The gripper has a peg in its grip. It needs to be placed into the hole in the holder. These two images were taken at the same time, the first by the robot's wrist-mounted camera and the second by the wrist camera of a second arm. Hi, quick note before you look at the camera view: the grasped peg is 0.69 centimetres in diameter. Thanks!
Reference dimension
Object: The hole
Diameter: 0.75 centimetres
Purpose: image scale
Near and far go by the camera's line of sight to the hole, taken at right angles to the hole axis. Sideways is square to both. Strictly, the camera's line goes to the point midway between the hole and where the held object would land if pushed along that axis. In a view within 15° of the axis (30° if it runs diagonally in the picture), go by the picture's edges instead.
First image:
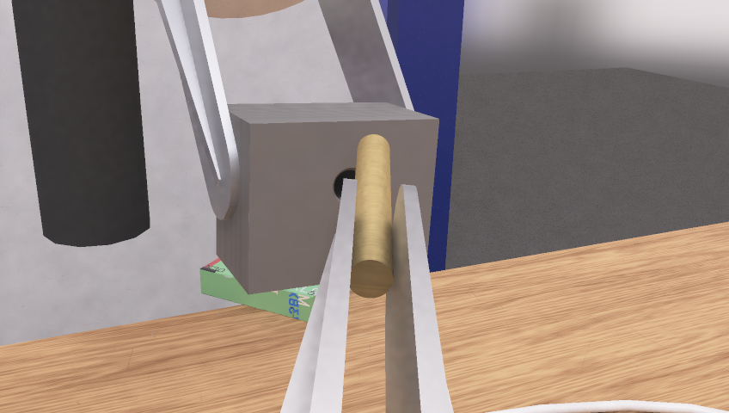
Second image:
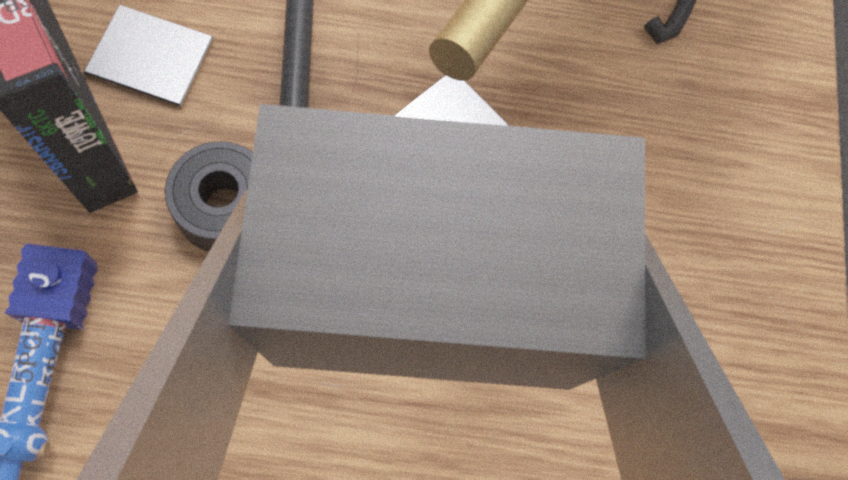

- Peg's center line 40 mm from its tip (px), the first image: x=371, y=248
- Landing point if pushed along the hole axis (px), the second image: x=446, y=134
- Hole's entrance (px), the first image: x=349, y=186
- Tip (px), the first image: x=373, y=149
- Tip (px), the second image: x=451, y=60
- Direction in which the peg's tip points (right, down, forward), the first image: [0.02, -0.47, 0.88]
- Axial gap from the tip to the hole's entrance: 0.010 m
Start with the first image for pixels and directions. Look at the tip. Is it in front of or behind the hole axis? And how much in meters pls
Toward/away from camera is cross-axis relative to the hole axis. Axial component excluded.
In front, 0.005 m
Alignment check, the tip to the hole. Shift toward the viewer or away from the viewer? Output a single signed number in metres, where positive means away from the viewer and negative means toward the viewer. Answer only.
0.005
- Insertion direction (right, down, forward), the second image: [-0.07, 0.96, -0.27]
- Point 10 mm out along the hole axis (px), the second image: x=445, y=99
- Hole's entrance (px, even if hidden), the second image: x=440, y=165
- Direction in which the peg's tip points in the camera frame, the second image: [-0.50, 0.74, -0.44]
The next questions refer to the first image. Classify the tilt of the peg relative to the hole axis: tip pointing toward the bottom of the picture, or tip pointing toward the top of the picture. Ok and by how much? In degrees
Up, 23°
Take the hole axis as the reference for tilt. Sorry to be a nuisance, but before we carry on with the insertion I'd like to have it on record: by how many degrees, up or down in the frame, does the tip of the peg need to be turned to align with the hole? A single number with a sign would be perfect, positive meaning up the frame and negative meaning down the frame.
-23°
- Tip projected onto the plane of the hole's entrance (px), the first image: x=352, y=139
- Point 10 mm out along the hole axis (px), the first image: x=369, y=198
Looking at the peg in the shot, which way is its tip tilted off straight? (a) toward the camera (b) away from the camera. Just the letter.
b
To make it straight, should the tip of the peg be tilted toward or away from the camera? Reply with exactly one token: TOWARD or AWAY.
TOWARD
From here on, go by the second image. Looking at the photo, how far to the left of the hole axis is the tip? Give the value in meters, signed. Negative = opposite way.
-0.001
